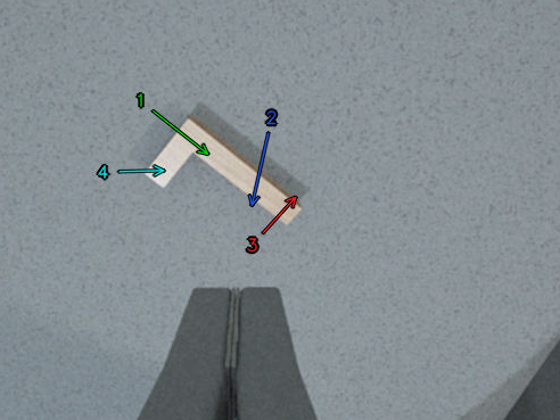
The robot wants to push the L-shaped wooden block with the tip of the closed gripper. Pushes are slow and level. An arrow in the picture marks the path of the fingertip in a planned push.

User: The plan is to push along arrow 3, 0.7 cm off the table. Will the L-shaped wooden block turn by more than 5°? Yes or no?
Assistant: Yes
